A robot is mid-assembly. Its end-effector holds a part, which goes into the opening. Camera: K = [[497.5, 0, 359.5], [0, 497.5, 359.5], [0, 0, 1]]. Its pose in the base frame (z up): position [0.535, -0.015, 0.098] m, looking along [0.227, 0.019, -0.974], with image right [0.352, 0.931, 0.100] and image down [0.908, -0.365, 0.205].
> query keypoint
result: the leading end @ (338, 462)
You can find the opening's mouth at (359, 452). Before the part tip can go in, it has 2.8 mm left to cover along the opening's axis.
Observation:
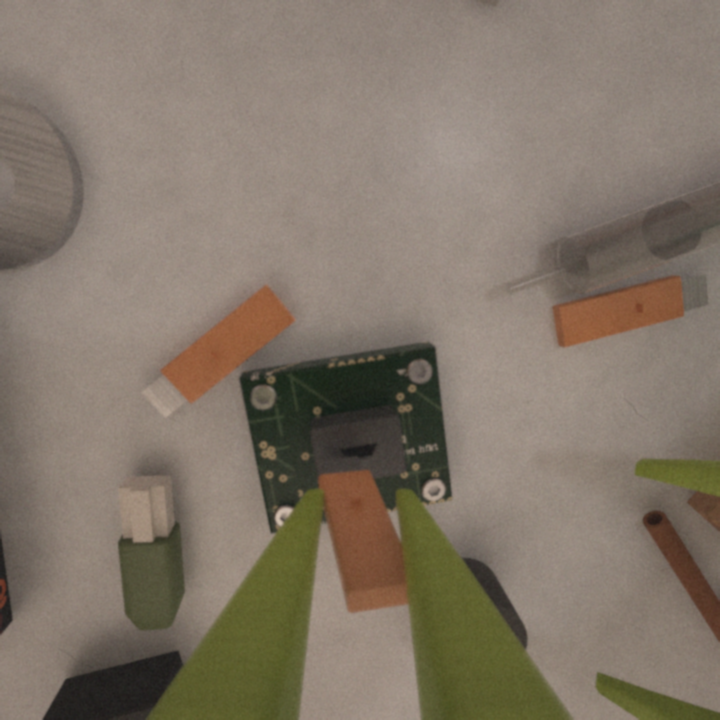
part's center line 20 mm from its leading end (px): (355, 511)
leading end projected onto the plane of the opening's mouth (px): (338, 458)
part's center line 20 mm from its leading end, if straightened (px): (344, 502)
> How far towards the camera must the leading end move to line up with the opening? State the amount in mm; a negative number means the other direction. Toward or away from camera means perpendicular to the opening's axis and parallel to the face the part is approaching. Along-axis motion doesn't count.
0.4
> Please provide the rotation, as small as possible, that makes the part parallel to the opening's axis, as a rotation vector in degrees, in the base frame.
[3, -8, 0]
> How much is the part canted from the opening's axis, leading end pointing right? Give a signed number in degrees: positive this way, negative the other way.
-4.9
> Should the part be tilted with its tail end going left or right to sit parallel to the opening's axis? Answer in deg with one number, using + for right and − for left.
-4.9
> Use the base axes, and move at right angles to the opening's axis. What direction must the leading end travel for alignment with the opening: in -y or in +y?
+y
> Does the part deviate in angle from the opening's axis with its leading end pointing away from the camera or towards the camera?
towards
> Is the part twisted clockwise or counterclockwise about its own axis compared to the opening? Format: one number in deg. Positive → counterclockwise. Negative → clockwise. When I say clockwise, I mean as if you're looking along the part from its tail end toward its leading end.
-8.2
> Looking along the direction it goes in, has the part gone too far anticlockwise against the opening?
No
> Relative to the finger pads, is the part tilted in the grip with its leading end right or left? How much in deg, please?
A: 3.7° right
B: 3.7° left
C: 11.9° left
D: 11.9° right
C
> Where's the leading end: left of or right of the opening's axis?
left
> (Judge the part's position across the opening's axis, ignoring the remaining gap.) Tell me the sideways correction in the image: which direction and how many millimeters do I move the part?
Right, 5.4 mm
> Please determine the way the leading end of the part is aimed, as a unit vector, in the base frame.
[-0.15, -0.06, -0.99]
